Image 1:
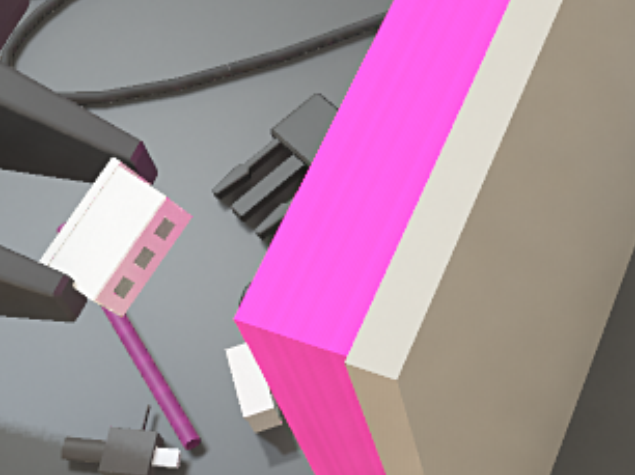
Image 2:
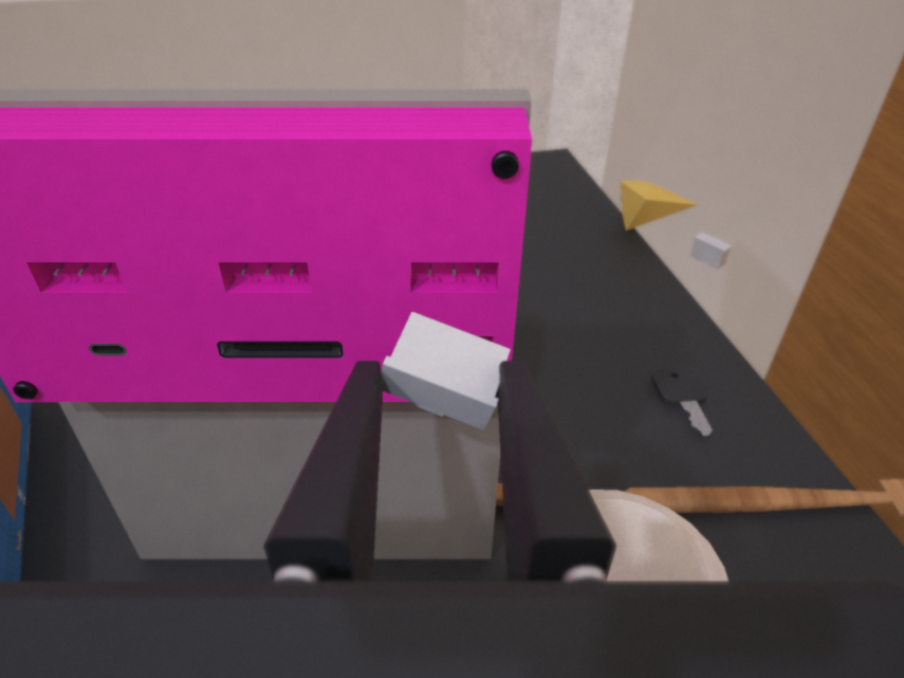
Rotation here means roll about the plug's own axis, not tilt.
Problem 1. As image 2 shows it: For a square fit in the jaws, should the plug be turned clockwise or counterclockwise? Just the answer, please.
Counterclockwise
